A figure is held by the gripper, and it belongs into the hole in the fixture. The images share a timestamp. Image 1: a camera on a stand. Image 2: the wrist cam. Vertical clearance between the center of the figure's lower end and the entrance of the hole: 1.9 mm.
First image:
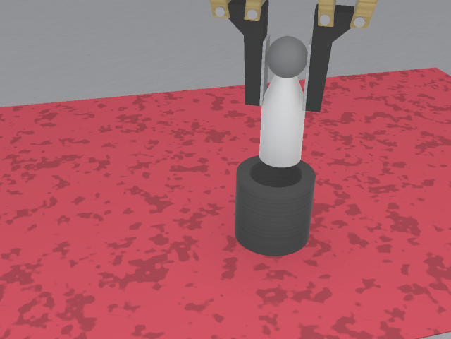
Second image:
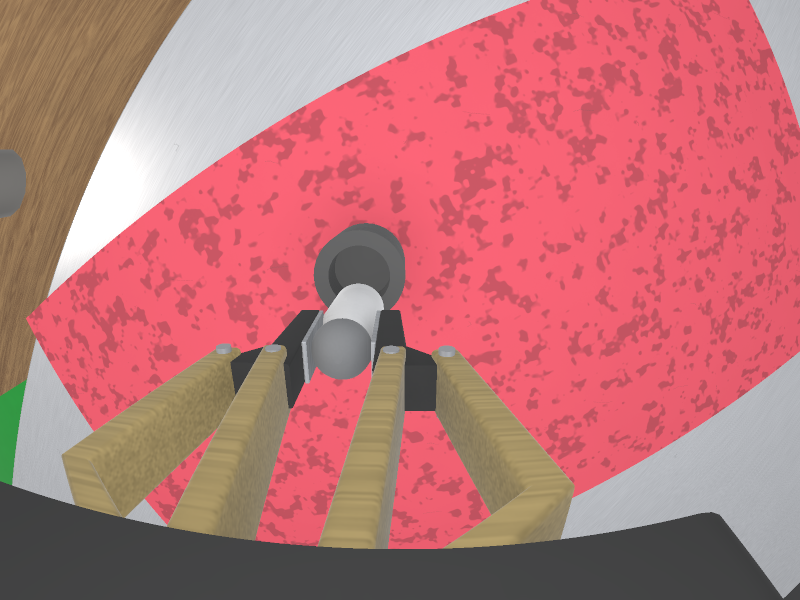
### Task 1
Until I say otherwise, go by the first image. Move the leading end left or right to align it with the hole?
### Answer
left

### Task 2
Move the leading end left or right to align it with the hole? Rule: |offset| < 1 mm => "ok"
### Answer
left

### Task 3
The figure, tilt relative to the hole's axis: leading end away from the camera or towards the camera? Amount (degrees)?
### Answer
2° away

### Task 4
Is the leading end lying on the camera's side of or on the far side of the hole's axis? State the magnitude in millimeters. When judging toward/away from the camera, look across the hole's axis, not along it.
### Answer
13.7 mm to the far side

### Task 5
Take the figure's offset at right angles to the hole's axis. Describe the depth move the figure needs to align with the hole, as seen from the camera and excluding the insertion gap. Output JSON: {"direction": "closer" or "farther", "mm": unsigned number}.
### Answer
{"direction": "closer", "mm": 13.7}
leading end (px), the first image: (279, 157)
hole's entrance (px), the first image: (275, 173)
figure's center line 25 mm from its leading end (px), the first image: (283, 115)
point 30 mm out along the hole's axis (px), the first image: (279, 120)
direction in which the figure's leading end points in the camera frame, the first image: [-0.01, 0.84, 0.53]
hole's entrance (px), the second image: (359, 276)
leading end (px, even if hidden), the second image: (359, 307)
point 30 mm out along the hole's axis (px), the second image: (351, 292)
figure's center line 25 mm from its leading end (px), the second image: (352, 323)
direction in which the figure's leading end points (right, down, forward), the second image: [0.00, -0.22, 0.98]
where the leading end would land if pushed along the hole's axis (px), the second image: (359, 306)
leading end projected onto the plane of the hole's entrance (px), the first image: (279, 160)
